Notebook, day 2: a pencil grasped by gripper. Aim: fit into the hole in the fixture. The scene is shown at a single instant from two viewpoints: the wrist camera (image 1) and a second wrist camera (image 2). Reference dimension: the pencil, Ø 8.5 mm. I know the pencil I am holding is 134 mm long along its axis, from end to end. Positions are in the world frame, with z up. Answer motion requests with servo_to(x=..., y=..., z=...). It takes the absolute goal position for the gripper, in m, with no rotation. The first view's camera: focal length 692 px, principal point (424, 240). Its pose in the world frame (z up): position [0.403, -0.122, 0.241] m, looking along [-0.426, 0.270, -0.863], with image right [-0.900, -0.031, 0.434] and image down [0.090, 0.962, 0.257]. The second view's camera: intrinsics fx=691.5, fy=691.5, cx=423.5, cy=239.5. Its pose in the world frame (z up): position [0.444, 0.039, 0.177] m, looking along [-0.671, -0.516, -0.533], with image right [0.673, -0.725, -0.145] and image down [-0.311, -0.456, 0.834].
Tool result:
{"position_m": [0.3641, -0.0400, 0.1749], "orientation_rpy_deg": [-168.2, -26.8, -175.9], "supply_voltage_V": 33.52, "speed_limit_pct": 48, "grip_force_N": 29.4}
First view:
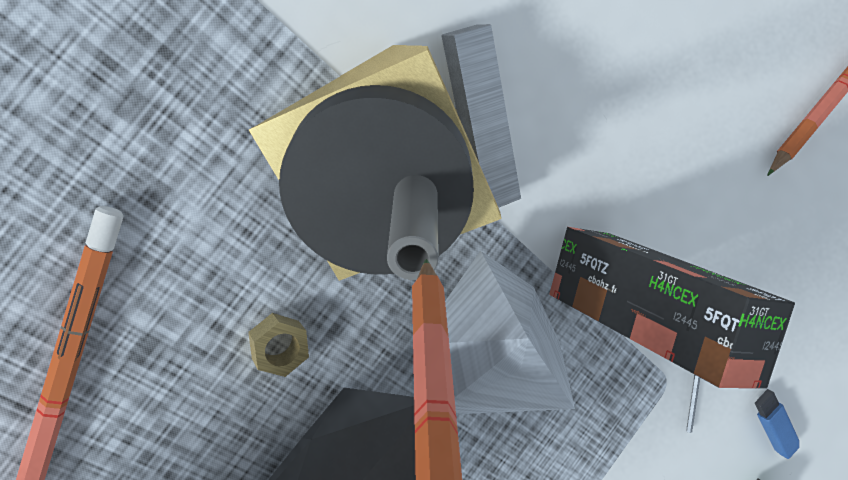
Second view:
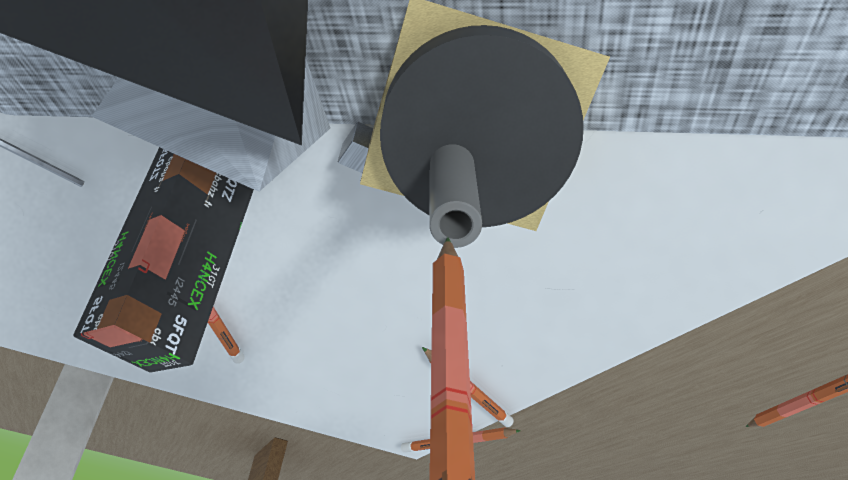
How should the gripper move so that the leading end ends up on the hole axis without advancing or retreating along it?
servo_to(x=0.3676, y=-0.0394, z=0.1731)
